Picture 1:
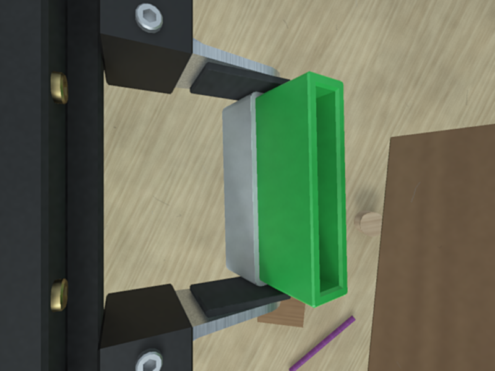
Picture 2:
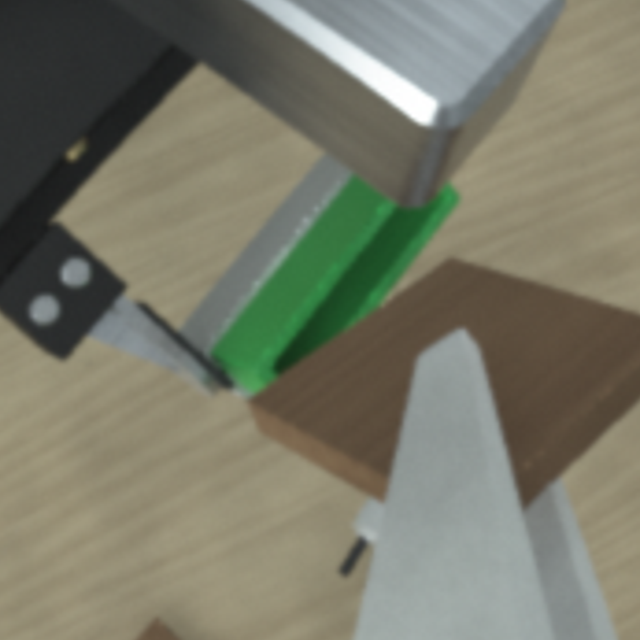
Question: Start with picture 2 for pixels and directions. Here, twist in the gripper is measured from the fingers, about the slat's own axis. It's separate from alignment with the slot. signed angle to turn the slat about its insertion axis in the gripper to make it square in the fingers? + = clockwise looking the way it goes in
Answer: -20.8°
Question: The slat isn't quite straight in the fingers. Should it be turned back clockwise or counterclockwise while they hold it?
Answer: It should be turned back counterclockwise, 20.8 degrees.
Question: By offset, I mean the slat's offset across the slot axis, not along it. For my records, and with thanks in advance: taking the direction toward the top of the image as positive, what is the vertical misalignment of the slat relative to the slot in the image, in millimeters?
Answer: -10.1 mm
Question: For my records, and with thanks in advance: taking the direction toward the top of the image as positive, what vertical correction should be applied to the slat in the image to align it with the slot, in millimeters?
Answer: +10.1 mm
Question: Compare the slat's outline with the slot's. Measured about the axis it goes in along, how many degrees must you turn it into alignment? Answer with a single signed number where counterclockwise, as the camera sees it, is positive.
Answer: +20.8 degrees
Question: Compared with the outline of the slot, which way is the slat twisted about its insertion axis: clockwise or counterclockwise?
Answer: It's twisted clockwise.
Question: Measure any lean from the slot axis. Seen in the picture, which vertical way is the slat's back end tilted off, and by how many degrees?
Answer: Down, 6.2°
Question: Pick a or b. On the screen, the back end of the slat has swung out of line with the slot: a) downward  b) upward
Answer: a
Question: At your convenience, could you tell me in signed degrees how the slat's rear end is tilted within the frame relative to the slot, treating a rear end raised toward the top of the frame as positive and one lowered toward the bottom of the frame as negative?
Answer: -6.2°
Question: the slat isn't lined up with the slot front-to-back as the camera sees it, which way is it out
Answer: forward, toward the camera
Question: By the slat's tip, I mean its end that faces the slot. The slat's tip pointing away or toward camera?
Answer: toward
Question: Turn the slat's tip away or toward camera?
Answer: away
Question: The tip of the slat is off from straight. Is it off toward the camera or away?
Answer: toward
